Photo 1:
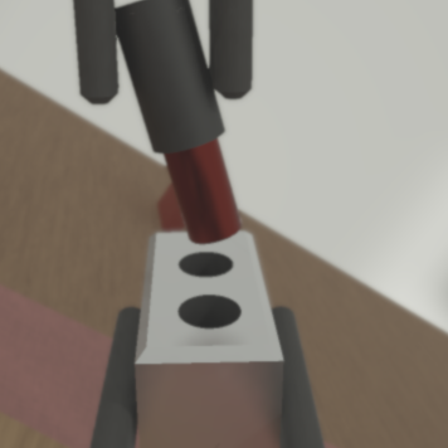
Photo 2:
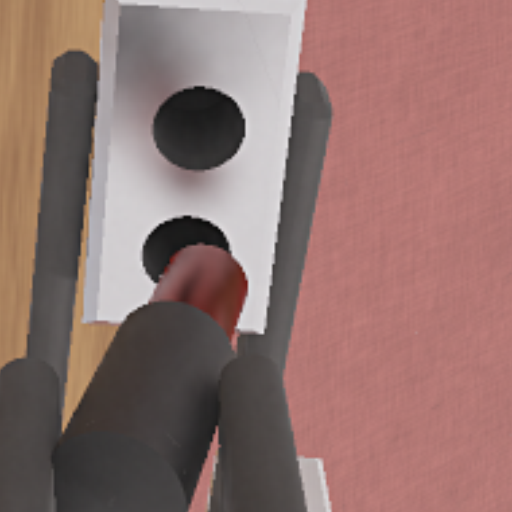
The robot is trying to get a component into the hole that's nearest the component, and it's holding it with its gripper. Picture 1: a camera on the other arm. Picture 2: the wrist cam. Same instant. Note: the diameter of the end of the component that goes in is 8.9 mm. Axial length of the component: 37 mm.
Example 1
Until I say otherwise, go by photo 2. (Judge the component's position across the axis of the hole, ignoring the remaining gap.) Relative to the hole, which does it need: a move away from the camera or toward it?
away

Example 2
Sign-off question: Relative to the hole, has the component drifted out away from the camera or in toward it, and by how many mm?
In toward the camera, 4 mm

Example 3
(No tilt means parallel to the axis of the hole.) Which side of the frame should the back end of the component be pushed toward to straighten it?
Right

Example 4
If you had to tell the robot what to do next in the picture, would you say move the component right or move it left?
I'd say move it left.

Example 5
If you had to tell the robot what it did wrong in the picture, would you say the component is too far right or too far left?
I'd say it's too far right.

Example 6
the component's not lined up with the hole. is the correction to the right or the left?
to the left

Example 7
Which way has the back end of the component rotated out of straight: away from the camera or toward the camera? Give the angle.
Toward the camera, 6°

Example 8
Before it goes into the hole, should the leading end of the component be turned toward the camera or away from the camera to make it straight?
toward
